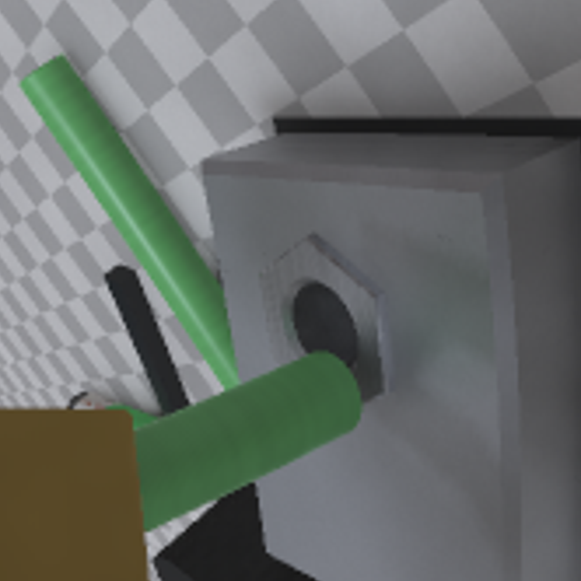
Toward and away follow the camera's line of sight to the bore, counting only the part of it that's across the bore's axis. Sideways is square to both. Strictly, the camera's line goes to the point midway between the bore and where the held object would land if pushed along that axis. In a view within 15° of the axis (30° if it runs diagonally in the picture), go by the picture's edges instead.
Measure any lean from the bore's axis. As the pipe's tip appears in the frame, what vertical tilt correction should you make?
Tip tilted up
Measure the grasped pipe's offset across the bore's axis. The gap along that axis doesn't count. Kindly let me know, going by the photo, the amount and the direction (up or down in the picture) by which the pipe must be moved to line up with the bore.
Up, 8 mm
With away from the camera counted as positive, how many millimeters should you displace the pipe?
2 mm
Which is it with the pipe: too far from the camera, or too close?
Too close to the camera, 2 mm.
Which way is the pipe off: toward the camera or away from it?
Toward the camera, 2 mm.
